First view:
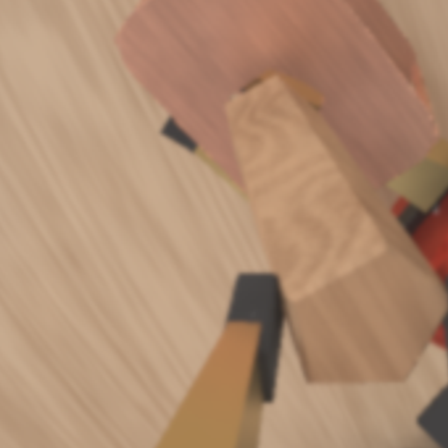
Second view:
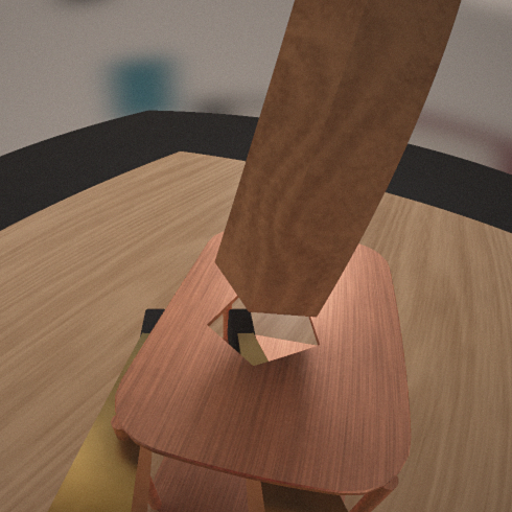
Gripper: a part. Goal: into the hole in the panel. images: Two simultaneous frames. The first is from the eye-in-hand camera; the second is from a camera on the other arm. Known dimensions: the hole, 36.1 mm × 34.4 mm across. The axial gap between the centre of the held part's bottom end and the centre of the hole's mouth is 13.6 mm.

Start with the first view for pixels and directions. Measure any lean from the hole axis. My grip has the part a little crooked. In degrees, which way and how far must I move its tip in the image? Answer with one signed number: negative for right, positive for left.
-10°
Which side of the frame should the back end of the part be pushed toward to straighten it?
Left
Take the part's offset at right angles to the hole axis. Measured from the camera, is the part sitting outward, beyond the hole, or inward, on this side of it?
Inward
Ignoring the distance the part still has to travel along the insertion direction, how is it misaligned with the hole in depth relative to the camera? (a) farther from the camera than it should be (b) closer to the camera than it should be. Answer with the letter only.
b
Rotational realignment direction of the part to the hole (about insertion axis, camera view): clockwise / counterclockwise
counterclockwise
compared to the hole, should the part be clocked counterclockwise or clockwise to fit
counterclockwise
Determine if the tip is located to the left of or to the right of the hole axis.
left
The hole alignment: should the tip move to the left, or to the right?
right
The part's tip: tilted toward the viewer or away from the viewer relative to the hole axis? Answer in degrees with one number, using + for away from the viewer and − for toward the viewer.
12
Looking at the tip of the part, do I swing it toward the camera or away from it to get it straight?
Toward
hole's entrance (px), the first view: (277,110)
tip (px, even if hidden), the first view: (269,122)
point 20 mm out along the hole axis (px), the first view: (274,135)
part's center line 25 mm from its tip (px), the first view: (280,143)
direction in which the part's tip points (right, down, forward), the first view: [-0.25, -0.40, 0.88]
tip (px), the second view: (270,282)
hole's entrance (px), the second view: (265,322)
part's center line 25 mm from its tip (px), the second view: (300,212)
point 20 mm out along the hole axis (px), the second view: (270,270)
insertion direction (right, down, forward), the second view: [0.05, 0.82, 0.57]
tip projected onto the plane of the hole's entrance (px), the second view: (267,316)
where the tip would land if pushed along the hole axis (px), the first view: (272,105)
